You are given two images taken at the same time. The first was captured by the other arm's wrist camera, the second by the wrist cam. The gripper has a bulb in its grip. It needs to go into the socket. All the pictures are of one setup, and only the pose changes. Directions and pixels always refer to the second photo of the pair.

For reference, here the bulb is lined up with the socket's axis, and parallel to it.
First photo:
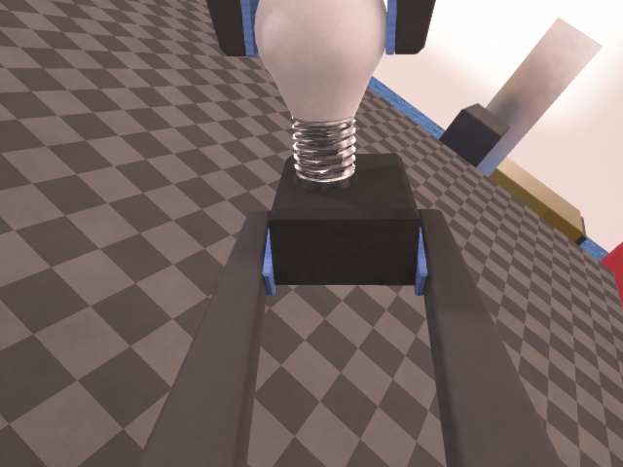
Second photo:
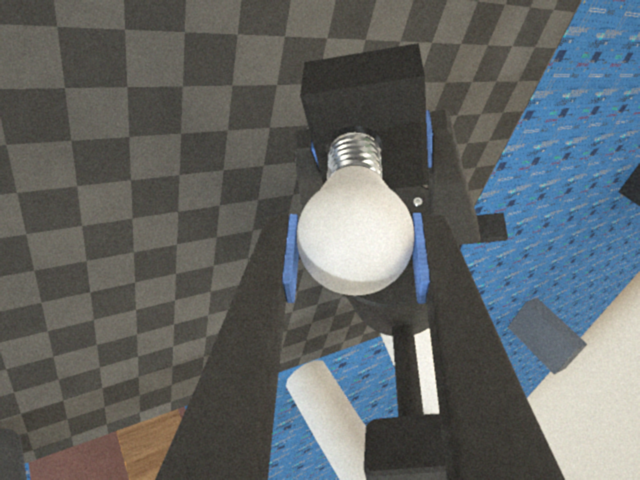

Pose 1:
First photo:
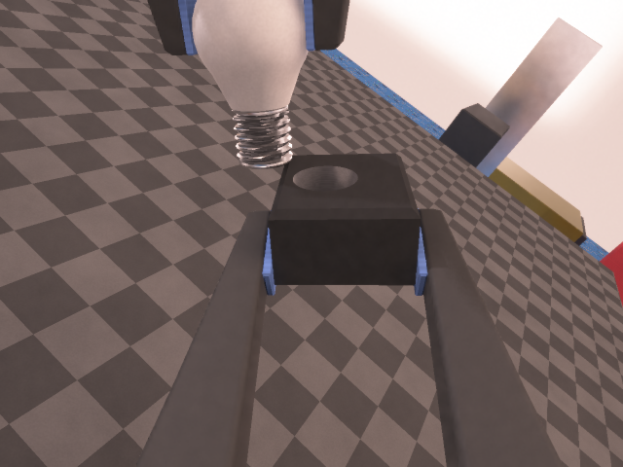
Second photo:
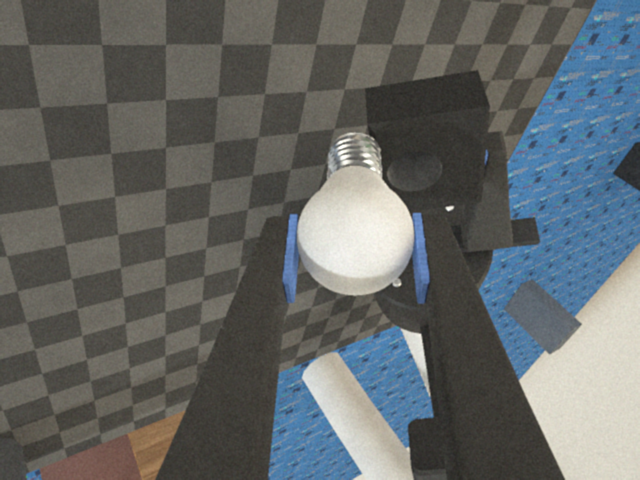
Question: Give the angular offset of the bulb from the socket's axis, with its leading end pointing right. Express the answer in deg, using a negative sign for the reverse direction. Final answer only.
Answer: 1
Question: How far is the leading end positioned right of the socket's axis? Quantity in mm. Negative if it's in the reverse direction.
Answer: -19.0
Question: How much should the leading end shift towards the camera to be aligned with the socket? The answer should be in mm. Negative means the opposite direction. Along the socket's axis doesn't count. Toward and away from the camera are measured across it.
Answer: -12.5
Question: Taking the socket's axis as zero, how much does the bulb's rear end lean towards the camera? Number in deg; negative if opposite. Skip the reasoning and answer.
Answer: 2
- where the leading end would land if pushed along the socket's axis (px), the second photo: [354, 150]
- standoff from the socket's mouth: 0.5 mm
